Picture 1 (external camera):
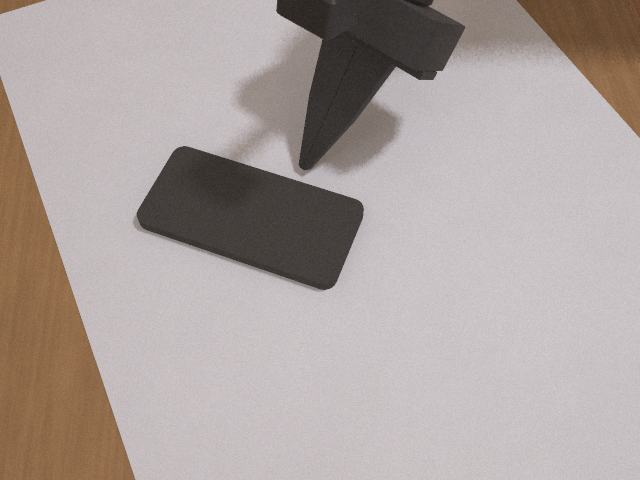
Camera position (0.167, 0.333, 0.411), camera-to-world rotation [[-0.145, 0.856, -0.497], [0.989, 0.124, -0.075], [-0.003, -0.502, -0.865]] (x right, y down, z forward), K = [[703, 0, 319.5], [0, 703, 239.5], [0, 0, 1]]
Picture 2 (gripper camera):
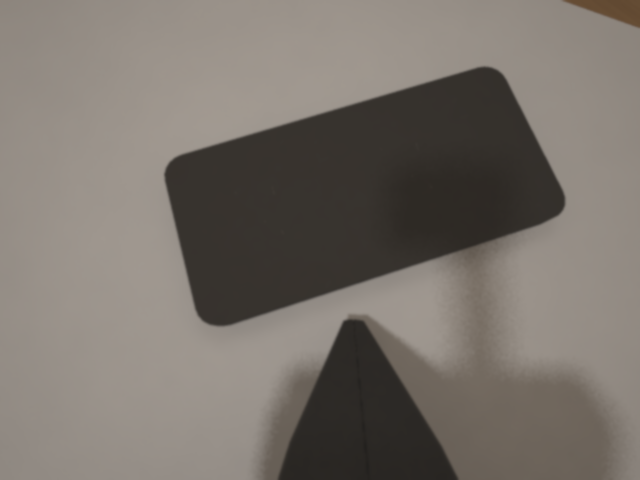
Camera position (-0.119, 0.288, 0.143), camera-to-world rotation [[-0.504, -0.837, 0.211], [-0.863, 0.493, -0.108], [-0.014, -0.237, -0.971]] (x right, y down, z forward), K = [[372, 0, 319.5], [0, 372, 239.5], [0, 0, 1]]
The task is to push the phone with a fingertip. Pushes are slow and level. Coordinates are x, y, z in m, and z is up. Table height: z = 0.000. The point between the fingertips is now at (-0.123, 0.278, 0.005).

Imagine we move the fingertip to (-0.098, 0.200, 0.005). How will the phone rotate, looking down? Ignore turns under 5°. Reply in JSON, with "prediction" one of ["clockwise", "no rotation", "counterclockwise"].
{"prediction": "counterclockwise"}

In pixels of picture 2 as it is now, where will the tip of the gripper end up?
(488, 169)
